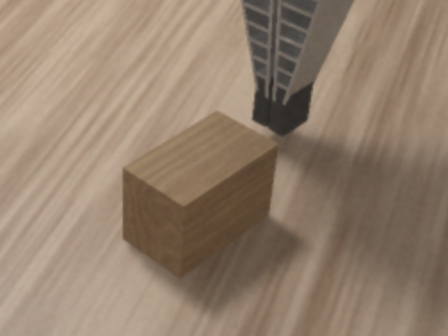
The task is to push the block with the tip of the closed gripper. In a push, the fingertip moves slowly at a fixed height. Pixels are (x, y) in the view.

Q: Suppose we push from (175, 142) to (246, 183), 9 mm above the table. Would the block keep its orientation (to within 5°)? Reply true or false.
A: false
